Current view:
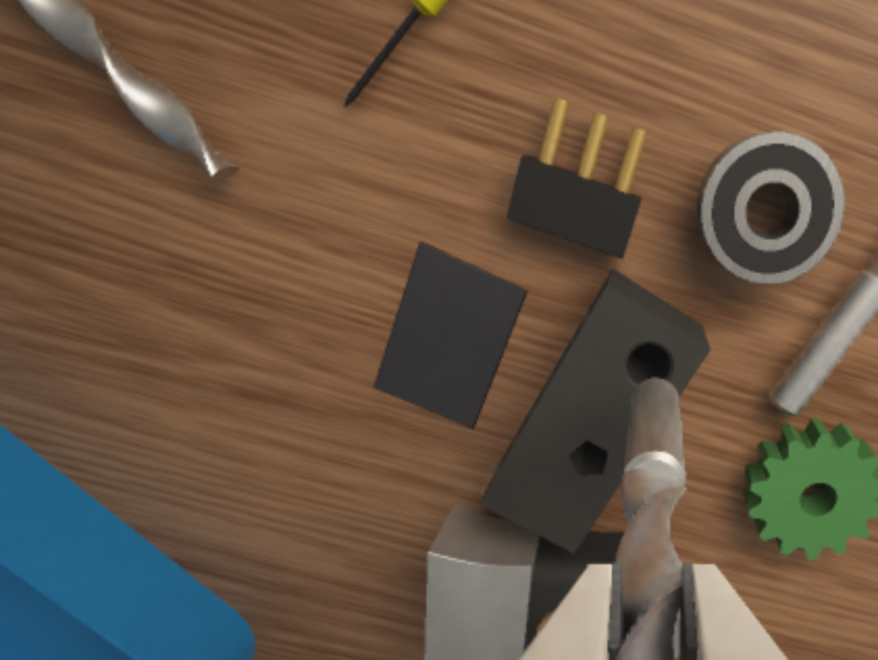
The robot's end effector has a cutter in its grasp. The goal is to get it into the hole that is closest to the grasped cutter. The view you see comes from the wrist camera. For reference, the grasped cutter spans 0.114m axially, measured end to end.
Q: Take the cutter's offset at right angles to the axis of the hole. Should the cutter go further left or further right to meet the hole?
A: left

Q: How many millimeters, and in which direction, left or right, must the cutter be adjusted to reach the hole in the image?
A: 2 mm, left

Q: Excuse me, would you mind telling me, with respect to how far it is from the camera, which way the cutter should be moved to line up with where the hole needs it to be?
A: Nearer the camera

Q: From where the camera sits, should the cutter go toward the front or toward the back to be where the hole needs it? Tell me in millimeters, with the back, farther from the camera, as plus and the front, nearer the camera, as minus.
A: -3 mm
